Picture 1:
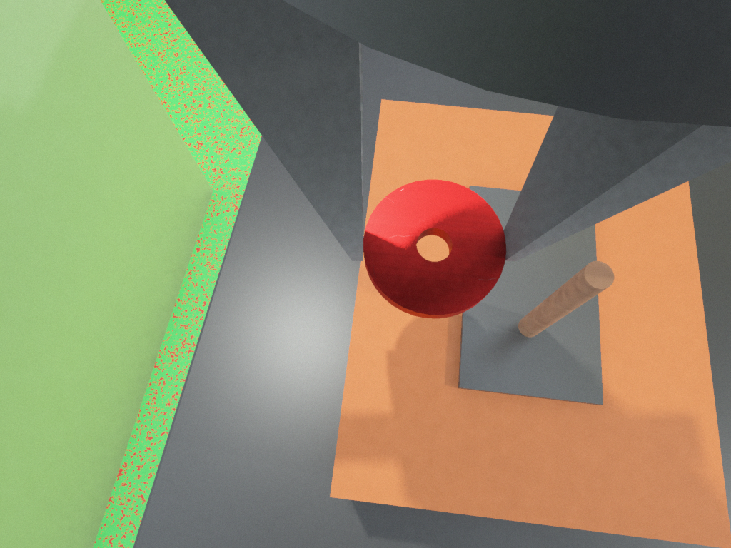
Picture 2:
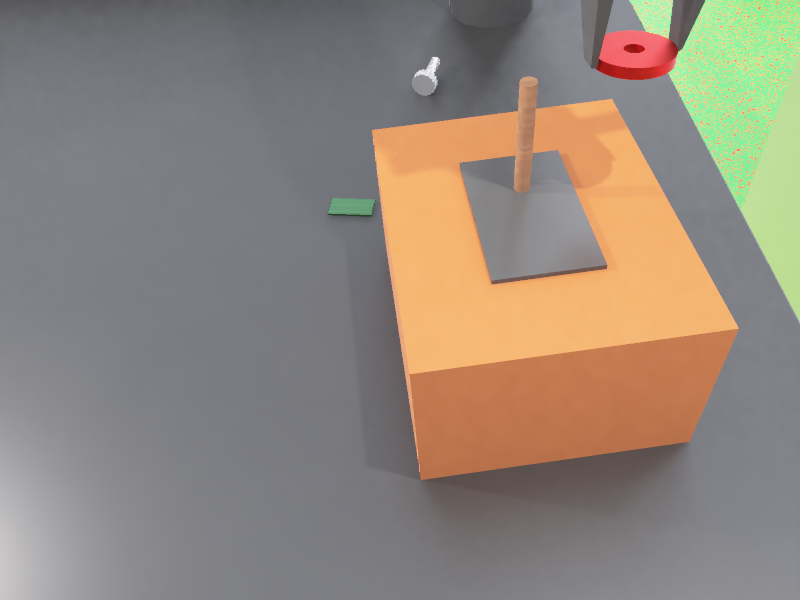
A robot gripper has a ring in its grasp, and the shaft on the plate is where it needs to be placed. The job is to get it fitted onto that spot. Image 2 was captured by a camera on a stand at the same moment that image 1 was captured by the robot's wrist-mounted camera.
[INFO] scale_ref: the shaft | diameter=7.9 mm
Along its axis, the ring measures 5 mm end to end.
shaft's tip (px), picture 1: [599, 274]
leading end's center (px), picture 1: [432, 251]
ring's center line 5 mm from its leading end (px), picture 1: [434, 245]
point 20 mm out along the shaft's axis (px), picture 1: [639, 245]
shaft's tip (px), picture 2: [528, 81]
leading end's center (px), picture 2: [632, 60]
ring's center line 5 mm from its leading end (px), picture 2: [633, 49]
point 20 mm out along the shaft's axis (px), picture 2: [531, 38]
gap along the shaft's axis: 3.8 mm
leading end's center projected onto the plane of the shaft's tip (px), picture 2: [630, 68]
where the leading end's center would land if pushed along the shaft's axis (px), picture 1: [430, 256]
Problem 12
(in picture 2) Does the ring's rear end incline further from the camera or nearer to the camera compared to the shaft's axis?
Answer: further
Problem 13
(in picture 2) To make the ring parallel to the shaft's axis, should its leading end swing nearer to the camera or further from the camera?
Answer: further
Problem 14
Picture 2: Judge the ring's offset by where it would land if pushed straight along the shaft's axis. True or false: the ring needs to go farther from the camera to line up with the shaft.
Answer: False
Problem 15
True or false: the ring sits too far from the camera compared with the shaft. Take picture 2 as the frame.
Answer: True
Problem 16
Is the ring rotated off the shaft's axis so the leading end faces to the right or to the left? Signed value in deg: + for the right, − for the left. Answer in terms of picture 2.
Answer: 1
